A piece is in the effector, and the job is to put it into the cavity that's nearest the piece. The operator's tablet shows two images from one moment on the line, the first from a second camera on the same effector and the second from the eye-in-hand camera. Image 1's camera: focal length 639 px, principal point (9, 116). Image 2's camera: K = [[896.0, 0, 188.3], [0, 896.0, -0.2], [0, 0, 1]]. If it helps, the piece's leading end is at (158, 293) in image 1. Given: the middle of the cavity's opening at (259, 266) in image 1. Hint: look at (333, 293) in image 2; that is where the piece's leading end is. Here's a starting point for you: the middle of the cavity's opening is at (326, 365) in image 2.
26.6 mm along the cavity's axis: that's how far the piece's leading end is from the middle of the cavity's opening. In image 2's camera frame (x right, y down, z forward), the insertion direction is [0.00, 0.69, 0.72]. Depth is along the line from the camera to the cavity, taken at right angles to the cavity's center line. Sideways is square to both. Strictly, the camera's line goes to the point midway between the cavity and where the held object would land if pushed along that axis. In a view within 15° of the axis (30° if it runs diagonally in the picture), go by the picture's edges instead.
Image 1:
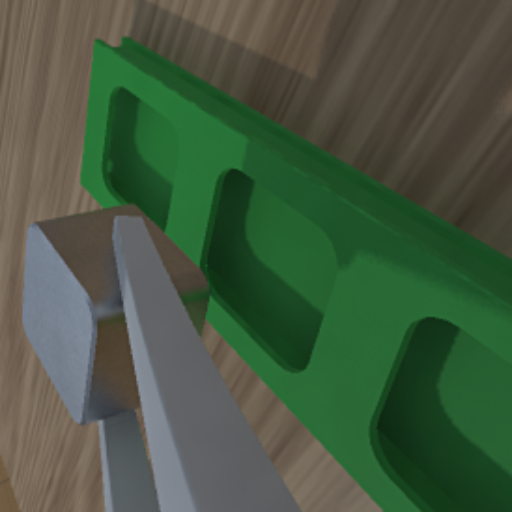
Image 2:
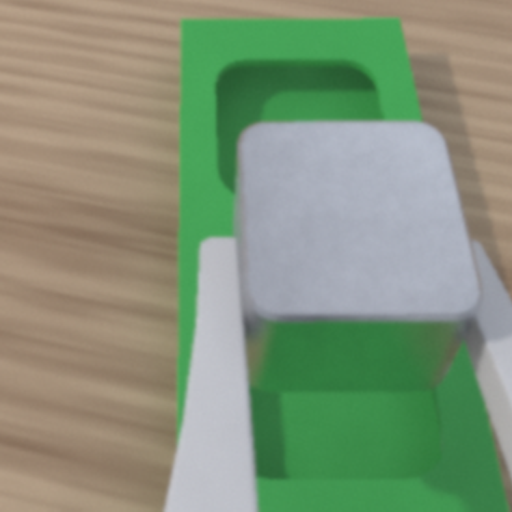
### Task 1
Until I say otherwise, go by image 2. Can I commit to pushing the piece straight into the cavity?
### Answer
Yes. It's lined up and straight, so push it straight in.
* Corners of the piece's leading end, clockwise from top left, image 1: (130, 199), (213, 281), (188, 396), (116, 302)
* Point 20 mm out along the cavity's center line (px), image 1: (187, 284)
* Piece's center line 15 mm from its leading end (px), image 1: (98, 308)
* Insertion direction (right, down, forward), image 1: [0.93, -0.12, 0.35]
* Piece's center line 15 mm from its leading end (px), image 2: (344, 247)
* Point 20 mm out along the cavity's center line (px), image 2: (339, 317)
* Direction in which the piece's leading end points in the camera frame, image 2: [0.01, 0.69, 0.72]
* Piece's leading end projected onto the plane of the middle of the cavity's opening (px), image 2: (316, 359)
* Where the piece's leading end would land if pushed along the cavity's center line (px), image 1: (254, 269)

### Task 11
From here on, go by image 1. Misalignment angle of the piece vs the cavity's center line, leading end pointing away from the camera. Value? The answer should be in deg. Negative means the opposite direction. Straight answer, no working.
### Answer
0
